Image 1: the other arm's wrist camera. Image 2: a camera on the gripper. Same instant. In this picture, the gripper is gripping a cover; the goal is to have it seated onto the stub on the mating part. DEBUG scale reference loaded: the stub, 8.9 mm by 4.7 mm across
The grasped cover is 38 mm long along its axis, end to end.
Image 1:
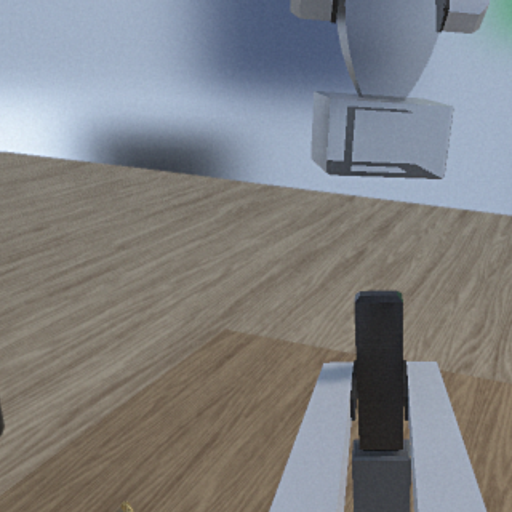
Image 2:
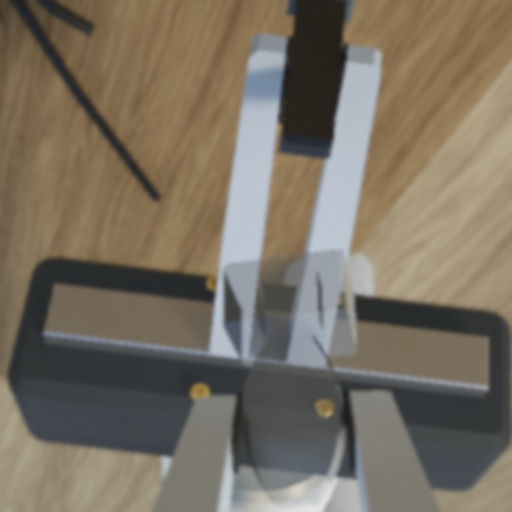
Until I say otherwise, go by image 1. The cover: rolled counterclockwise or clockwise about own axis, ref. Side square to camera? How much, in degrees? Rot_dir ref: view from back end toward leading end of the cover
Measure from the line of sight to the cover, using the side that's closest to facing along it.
counterclockwise, 16°

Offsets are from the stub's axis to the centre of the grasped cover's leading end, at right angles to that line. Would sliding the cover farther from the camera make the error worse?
No

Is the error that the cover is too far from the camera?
No

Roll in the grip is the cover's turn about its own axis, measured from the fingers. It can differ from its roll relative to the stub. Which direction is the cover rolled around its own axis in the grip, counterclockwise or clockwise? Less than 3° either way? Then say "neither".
counterclockwise

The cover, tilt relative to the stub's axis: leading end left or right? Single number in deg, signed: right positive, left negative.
-6

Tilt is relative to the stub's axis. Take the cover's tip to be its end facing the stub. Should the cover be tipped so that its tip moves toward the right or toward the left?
Its tip should move toward the right.

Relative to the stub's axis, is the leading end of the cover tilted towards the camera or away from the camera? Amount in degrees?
0°

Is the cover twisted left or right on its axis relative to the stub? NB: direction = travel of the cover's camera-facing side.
right
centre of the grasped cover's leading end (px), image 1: [375, 169]
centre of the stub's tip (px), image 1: [378, 293]
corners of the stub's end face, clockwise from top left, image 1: [360, 290], [396, 290], [397, 295], [359, 295]
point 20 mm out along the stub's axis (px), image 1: [376, 180]
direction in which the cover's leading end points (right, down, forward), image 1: [-0.08, 0.89, 0.45]
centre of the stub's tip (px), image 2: [305, 151]
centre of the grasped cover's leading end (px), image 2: [290, 281]
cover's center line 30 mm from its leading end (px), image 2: [294, 455]
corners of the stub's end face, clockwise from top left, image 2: [285, 143], [326, 148], [324, 159], [284, 153]
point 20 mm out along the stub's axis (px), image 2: [294, 252]
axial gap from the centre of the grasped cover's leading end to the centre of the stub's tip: 22.6 mm
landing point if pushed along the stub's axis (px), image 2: [301, 168]
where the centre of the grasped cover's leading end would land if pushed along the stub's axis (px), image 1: [377, 301]
